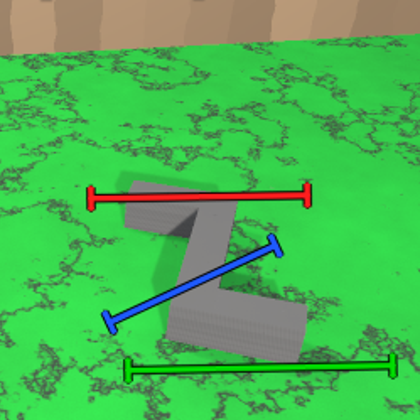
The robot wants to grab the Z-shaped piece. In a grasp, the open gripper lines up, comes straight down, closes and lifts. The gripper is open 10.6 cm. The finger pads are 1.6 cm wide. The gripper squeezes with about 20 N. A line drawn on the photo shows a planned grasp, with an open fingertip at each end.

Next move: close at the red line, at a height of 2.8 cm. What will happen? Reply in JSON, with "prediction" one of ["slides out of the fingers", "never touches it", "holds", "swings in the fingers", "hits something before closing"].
{"prediction": "never touches it"}
